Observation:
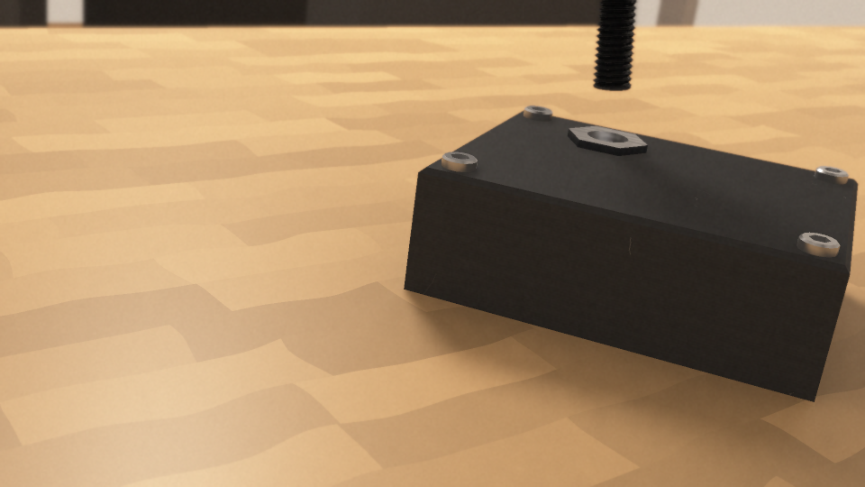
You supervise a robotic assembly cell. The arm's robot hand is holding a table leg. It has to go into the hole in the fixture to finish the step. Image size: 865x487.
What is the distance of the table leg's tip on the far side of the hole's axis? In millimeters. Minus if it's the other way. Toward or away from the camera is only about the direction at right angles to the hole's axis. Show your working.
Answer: Leading end at (611, 87), hole at (607, 136)
Gap along the axis ≈ 9.8 mm
Pushed straight in, it lands at (603, 134)
Its miss has a component of 1.9 px away from the camera
Scale that way ≈ 1.13 px/mm
Offset = 1.9 / 1.13 = 1.7 mm
Final answer: +1.7
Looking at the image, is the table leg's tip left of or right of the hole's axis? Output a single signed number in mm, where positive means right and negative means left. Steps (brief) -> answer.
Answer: Leading end at (611, 87), hole at (607, 136)
Gap along the axis ≈ 9.8 mm
Pushed straight in, it lands at (603, 134)
Its miss has a component of 4.8 px left
Scale that way ≈ 4.9 px/mm
Offset = 4.8 / 4.9 = 1.0 mm
Final answer: -1.0
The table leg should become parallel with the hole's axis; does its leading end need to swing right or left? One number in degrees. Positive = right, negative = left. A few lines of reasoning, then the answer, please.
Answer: Leading end at (611, 87)
10 mm back along its center line: (615, 38)
If it were straight, that would be at (620, 38)
The difference has a component of 5.4 px left
At about 5.04 px/mm, that's 5.4 / 5.04 = 1.1 mm
Its top leans asin(1.1 / 10) = 6° that way, so its leading end points right
Final answer: -6
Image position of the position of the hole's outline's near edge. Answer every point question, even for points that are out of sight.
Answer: (606, 141)
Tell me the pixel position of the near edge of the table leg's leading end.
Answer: (611, 91)
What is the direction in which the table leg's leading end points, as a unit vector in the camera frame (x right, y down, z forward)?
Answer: [-0.02, 0.95, 0.32]
